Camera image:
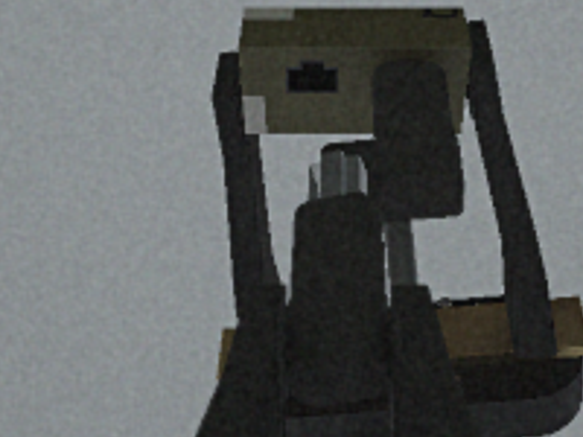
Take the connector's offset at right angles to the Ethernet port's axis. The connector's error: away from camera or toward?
Away from the camera.
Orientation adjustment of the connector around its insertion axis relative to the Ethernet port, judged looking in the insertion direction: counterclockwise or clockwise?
clockwise
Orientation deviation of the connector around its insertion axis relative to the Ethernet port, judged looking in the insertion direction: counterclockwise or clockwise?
counterclockwise
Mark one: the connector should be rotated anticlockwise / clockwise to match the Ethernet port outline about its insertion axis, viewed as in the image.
clockwise
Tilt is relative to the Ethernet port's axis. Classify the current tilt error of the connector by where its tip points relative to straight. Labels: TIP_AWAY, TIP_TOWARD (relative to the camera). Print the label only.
TIP_AWAY
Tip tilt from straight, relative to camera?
2° away from the camera.
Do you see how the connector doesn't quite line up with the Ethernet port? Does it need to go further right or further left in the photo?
It needs to go further left.
